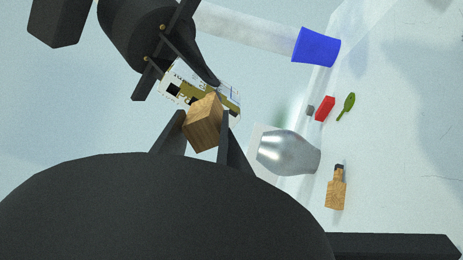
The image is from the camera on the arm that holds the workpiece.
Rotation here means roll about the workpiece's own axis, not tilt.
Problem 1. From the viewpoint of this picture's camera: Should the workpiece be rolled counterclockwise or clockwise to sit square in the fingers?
Clockwise
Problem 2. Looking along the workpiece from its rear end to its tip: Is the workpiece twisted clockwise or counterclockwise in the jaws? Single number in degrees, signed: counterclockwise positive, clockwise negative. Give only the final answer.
25
